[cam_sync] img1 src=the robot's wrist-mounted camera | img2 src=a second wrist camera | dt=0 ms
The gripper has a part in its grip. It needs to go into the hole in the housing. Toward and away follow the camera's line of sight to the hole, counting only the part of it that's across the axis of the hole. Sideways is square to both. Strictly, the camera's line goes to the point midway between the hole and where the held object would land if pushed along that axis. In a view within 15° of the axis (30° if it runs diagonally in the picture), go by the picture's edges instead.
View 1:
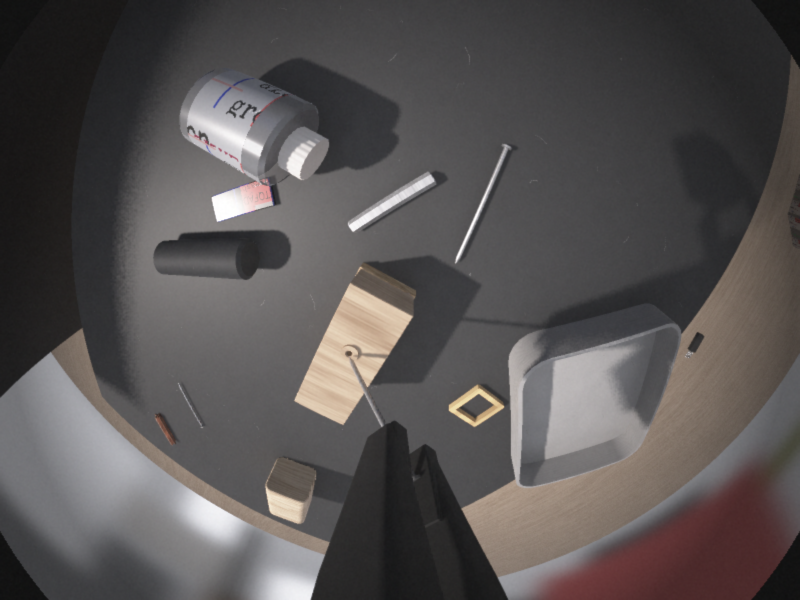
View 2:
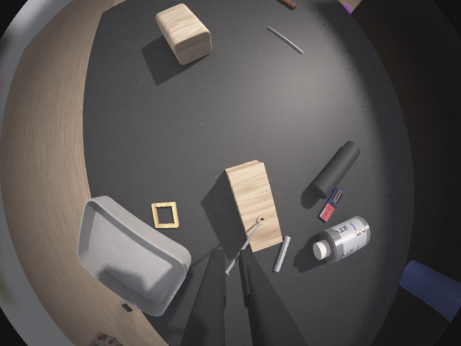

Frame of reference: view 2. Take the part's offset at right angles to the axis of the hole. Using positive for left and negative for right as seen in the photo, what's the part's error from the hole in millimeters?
+0.9 mm
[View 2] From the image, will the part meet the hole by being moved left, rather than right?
No
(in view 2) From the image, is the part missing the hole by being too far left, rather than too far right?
Yes
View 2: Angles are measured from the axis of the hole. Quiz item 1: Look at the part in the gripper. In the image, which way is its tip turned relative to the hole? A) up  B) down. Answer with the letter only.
A
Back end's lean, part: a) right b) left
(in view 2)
b
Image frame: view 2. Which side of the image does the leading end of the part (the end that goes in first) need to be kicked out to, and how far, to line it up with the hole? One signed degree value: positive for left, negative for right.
31°
